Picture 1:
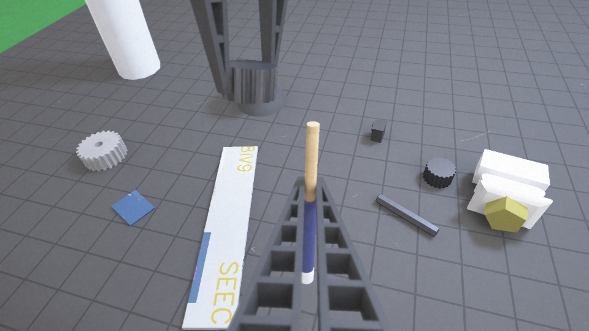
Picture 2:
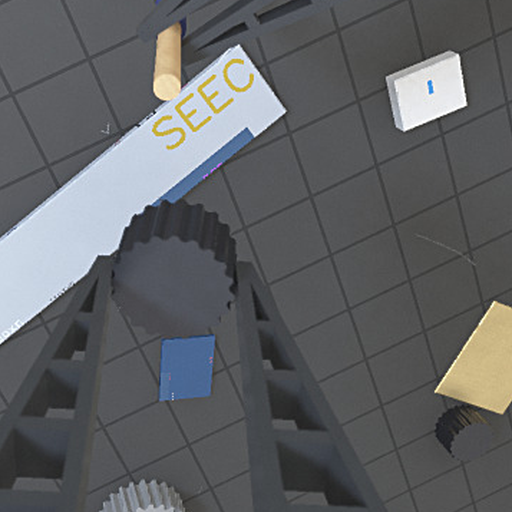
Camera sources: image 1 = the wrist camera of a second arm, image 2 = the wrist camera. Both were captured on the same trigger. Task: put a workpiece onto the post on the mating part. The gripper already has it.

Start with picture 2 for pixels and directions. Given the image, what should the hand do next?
Swing the workpiece's back end 6° right, pivoting on its leading end. Shift the workpiece 3 mm left and 34 mm to the near side. Then guide it straight on.
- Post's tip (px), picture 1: (313,124)
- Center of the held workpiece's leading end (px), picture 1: (249,96)
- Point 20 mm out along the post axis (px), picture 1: (315,77)
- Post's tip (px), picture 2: (167,87)
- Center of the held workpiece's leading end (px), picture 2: (178,250)
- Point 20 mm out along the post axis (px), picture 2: (165,128)
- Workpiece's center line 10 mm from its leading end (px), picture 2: (173,276)
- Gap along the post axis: 5 mm
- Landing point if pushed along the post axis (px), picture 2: (178,237)
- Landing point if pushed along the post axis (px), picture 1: (249,106)
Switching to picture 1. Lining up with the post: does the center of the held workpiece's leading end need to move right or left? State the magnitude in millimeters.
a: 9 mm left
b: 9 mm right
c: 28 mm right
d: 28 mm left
c
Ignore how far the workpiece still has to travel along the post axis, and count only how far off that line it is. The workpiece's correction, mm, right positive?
28 mm
